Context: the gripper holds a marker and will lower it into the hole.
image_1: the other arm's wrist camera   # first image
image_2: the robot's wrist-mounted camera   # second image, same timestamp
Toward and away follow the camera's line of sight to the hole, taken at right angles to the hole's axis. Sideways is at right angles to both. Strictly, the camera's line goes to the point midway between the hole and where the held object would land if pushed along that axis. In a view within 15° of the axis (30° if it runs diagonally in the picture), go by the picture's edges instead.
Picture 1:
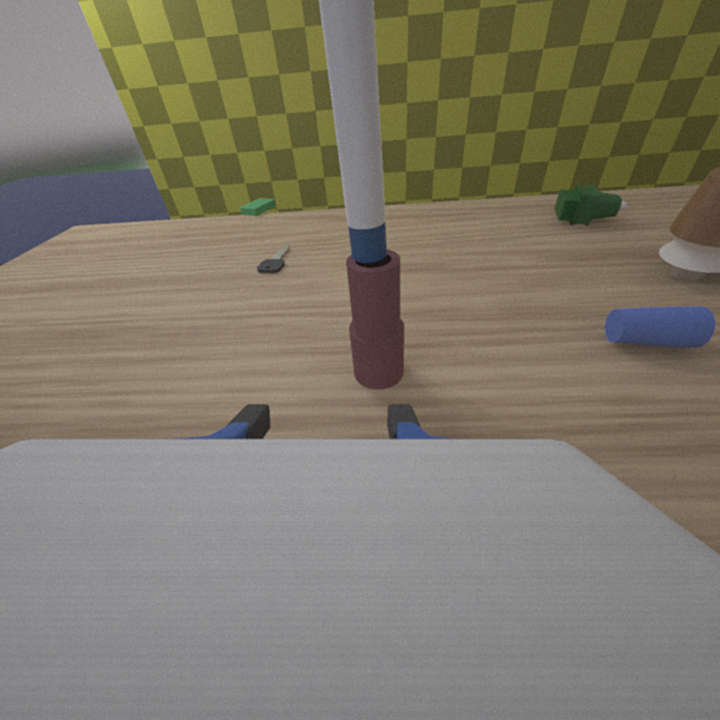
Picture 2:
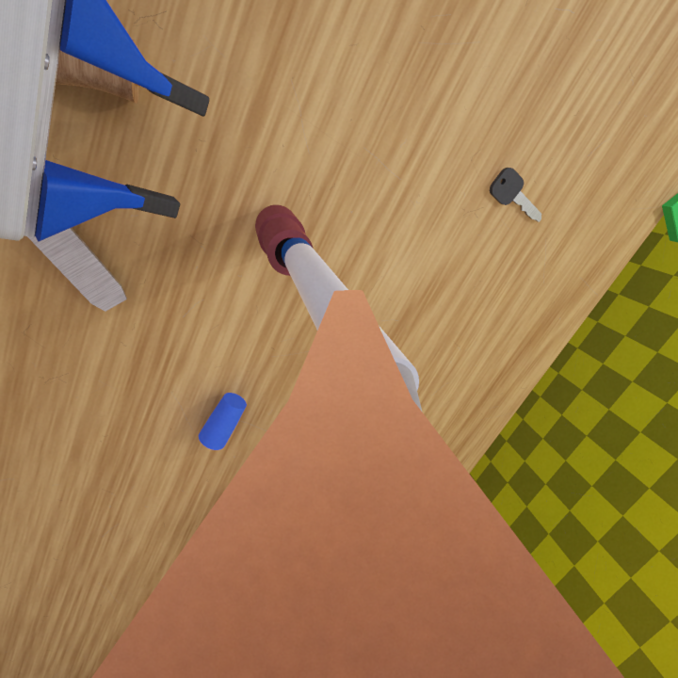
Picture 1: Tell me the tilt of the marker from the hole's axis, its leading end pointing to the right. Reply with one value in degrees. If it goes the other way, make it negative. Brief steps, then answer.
Leading end at (369, 256)
50 mm back along its center line: (356, 111)
If it were straight, that would be at (361, 110)
The difference has a component of 4.7 px to the left
At about 3.07 px/mm, that's 4.7 / 3.07 = 1.5 mm
Its back end leans asin(1.5 / 50) = 2° that way, so its leading end points to the right
Answer: 2
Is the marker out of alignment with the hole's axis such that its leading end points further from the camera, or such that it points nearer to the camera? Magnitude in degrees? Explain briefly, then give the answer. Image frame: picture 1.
If it were straight, the marker would be seen about 66° from end-on
It's seen about 65° from end-on
Its back end leans 66 - 65 = 1° nearer to the camera, so its leading end points further from the camera
Answer: 1° further
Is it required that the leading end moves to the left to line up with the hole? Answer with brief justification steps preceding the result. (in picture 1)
Leading end at (369, 256), hole at (373, 259)
Gap along the axis ≈ 0.4 mm
Pushed straight in, it lands at (369, 257)
Its miss has a component of 3.4 px to the left
Scale that way ≈ 2.38 px/mm
Offset = 3.4 / 2.38 = 1.4 mm
Answer: no
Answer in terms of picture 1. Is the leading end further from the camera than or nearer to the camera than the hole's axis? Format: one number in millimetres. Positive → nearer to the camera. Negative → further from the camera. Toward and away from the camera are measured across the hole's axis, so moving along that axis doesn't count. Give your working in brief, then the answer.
Picture 1: leading end at (369, 256), hole at (373, 259)
Picture 2: leading end at (296, 252), hole at (290, 253)
Let g be the gap along the axis, d the offset away from picture 1's camera, and s the offset to the right in picture 1
s ≈ -1.4 mm
In picture 1 it looks 1.3 mm out along the axis: 0.91 g + 0.42 d = 1.3
In picture 2 it looks 2.6 mm across the axis (right is positive): 0.65 d - 0.76 s = 2.6
Solving: g = 0.3 mm, d = 2.4 mm
Answer: -2.4
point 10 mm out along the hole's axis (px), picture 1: (371, 235)
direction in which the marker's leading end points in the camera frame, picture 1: [0.10, 0.74, 0.66]
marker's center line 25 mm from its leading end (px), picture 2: (304, 265)
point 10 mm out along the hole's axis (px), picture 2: (293, 258)
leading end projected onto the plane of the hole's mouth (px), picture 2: (296, 252)
